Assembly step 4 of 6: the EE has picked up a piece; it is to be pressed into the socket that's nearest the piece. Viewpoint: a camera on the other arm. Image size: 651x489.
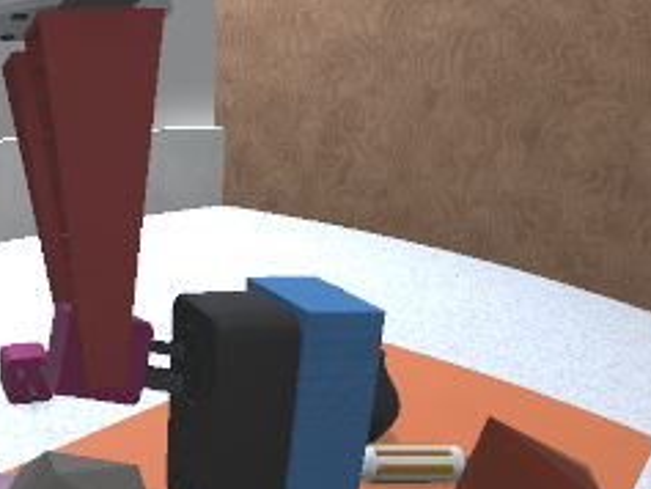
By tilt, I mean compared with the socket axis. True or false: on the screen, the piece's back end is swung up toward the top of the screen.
True
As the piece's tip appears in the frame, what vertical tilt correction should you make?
Tip tilted up
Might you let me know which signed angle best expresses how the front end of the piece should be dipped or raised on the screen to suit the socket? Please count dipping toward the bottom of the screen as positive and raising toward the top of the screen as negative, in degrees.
-14°
